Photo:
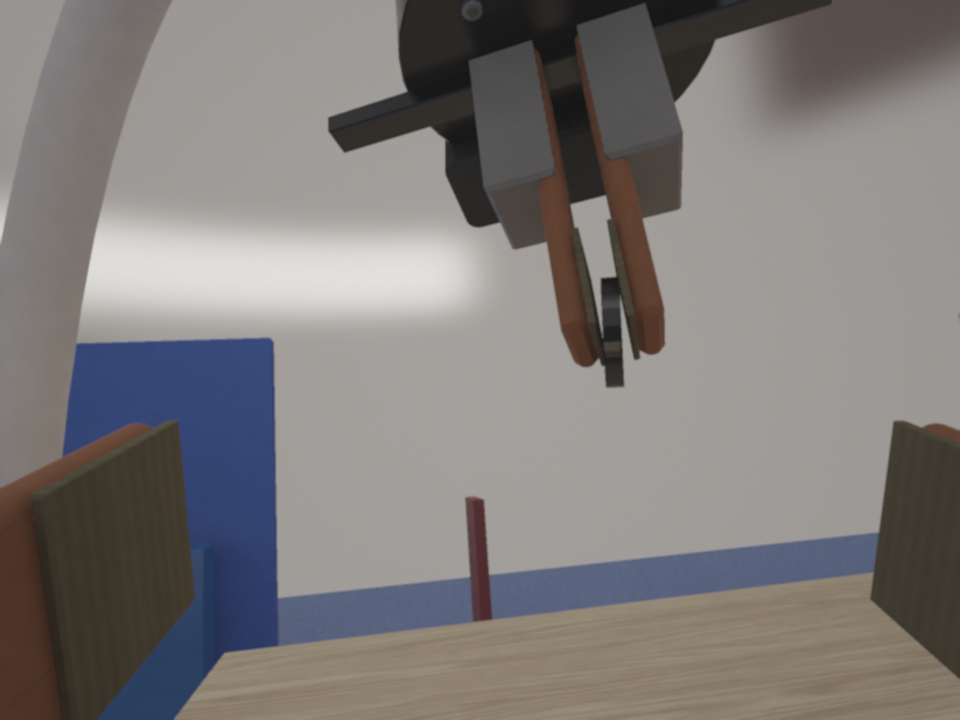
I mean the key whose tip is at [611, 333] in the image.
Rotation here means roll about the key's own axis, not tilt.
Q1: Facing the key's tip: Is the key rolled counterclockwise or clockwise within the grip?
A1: Clockwise

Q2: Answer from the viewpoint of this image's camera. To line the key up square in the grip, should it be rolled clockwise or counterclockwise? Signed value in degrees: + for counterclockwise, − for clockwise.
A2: 8

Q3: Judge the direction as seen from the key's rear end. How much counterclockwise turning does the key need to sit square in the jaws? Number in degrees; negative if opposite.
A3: -8

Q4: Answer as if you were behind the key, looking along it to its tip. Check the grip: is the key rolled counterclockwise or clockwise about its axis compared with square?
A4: Counterclockwise
